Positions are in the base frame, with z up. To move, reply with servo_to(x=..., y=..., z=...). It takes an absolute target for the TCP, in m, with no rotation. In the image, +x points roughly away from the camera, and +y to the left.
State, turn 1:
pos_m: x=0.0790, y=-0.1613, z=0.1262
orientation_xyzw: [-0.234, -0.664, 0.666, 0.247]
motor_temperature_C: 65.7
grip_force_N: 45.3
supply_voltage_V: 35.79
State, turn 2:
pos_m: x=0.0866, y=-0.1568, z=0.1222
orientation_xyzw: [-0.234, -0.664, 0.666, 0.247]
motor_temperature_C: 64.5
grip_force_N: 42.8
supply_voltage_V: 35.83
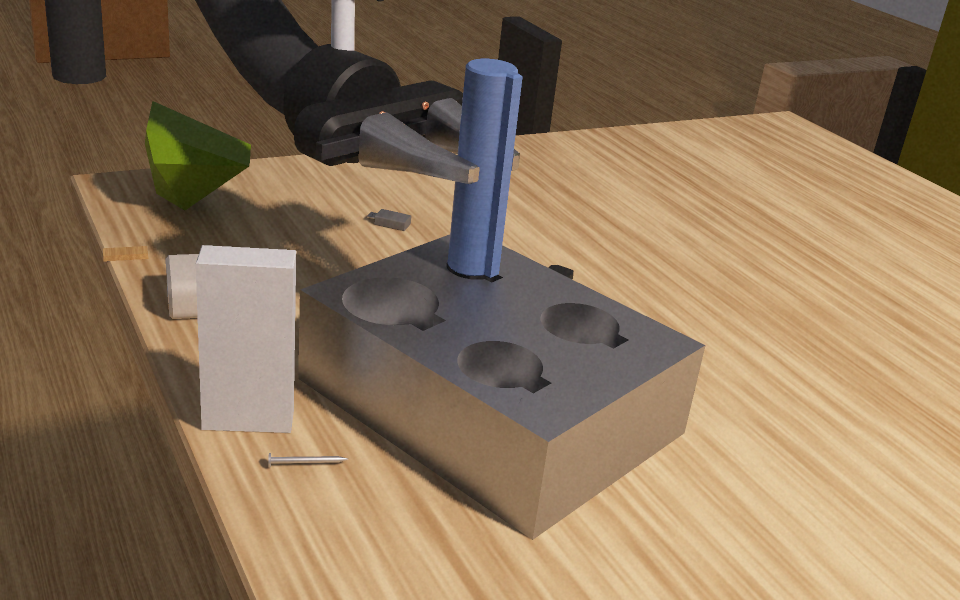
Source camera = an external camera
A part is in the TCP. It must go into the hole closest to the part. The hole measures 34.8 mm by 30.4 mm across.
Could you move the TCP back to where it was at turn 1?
servo_to(x=0.0790, y=-0.1613, z=0.1262)

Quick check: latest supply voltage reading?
35.83 V
